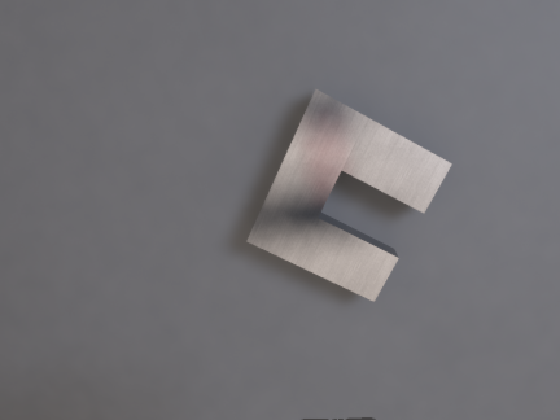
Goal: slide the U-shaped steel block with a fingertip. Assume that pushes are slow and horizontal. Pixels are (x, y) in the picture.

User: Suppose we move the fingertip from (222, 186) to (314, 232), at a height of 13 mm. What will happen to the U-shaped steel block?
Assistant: It slides, and turns counterclockwise by about 30° (seen from above).
